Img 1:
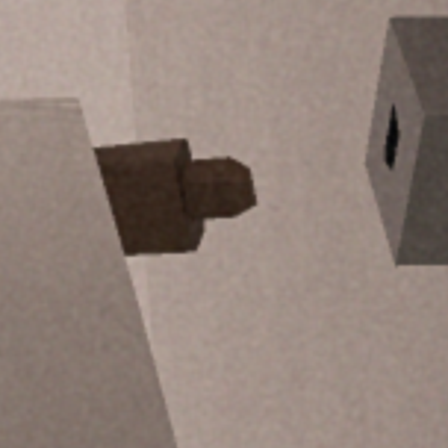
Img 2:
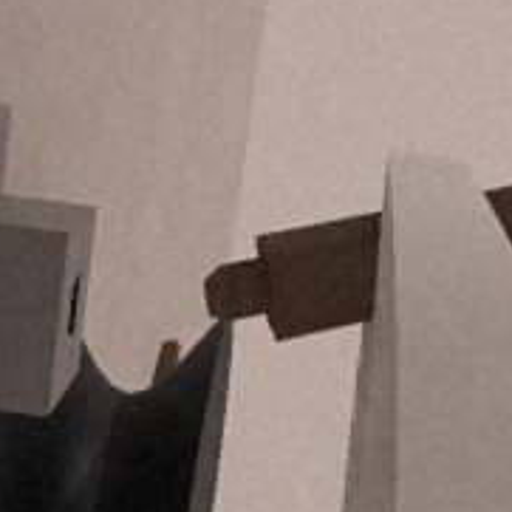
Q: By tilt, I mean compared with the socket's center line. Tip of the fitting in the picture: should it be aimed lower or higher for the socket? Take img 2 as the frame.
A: higher
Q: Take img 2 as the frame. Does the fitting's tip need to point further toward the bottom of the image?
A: No
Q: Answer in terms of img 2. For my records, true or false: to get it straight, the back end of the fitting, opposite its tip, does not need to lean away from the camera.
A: True
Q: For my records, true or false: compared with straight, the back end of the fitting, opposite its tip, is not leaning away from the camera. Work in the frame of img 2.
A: False
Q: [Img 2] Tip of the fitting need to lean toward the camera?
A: No
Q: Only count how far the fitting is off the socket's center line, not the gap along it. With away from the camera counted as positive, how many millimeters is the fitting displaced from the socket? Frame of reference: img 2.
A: -3.4 mm
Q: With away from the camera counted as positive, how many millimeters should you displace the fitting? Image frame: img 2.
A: 3.4 mm
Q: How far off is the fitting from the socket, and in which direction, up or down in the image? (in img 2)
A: 1.9 mm up
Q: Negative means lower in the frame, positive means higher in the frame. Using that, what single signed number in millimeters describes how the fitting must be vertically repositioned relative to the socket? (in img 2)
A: -1.9 mm
